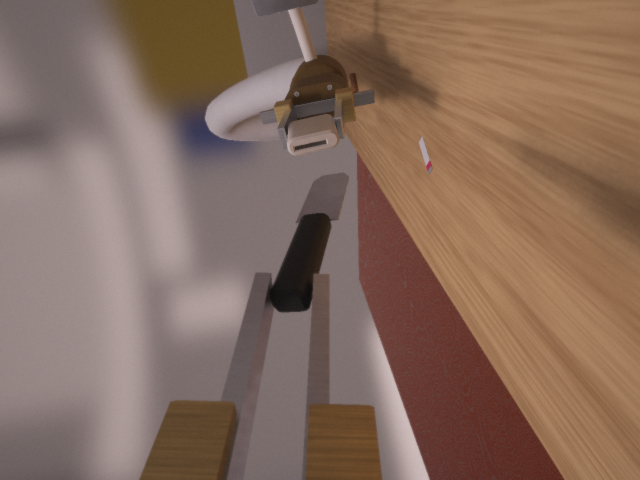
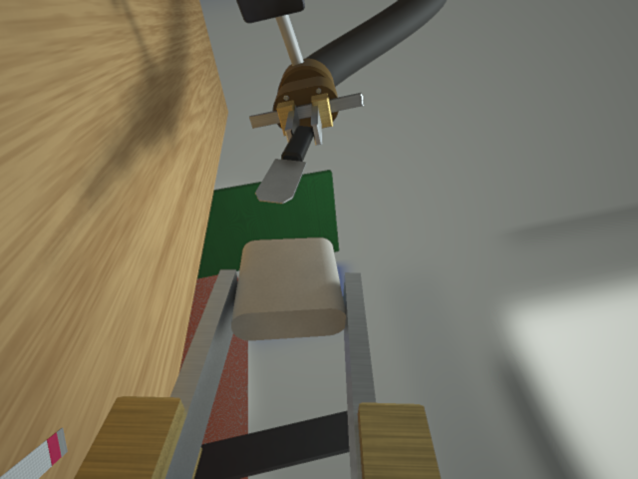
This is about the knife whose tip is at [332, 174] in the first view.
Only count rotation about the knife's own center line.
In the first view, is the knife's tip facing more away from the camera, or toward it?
Away
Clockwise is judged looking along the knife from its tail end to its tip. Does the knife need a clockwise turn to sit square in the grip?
Yes
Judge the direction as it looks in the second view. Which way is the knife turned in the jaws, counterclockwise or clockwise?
Clockwise
